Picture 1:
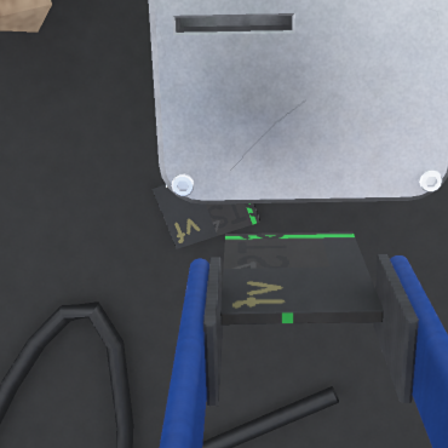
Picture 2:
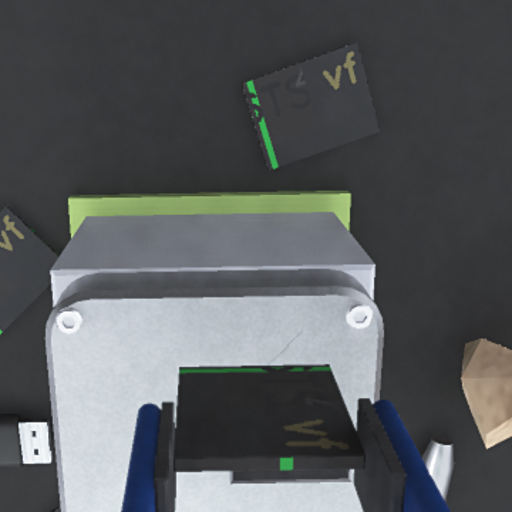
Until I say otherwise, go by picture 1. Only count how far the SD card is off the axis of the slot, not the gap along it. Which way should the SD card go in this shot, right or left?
It should go left.
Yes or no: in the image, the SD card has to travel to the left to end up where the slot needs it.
Yes
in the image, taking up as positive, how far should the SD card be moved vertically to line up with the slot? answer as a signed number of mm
+36.0 mm
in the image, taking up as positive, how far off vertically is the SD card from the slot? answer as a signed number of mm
-36.0 mm
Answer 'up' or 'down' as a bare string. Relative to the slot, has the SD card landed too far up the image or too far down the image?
down
